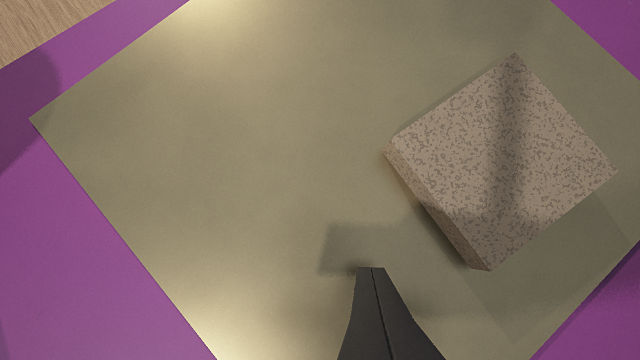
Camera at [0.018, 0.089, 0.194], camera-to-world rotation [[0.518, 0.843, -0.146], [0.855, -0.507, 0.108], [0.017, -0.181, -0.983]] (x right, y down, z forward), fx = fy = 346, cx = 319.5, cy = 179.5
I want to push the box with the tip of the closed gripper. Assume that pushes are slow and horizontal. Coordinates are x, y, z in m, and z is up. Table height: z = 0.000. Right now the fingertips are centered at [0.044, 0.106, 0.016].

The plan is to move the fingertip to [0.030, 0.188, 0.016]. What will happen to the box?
It slides along with almost no turn.

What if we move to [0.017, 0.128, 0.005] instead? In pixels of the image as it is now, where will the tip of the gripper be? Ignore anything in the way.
[374, 206]

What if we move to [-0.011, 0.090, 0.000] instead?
[288, 197]
